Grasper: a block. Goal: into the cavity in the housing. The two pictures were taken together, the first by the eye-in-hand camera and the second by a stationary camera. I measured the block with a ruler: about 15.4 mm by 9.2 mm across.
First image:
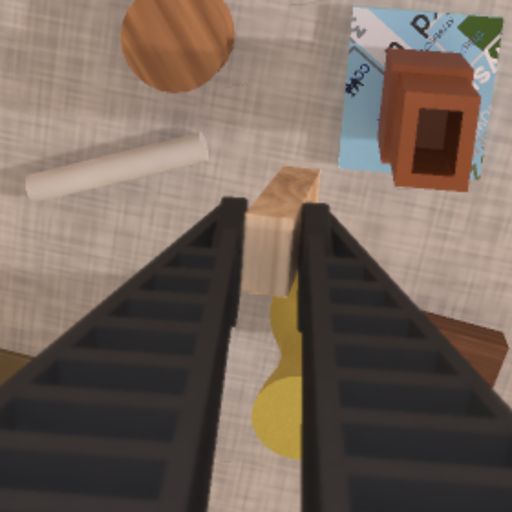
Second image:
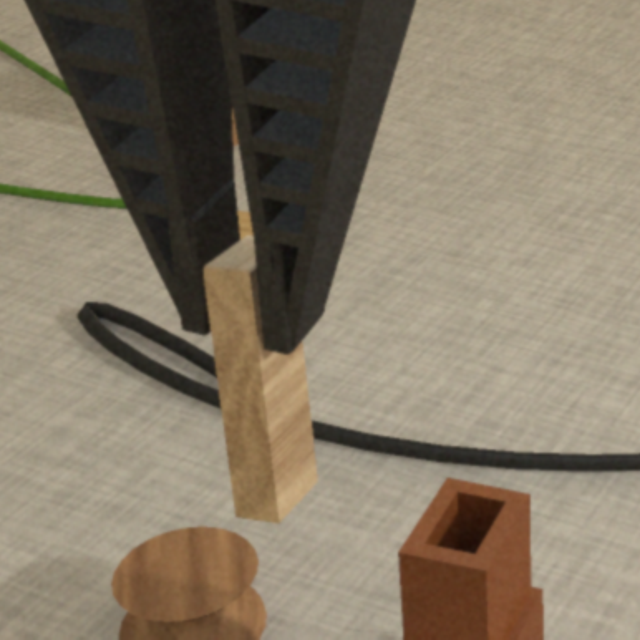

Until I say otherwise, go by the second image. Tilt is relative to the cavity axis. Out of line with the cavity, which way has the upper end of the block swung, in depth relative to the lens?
Away from the lens
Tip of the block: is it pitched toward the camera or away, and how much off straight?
Toward, 8°
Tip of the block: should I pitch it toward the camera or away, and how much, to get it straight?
Away, 8°
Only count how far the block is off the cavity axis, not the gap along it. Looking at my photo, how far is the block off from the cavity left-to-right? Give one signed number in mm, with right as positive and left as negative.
-35.9 mm
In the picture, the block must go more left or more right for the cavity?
More right
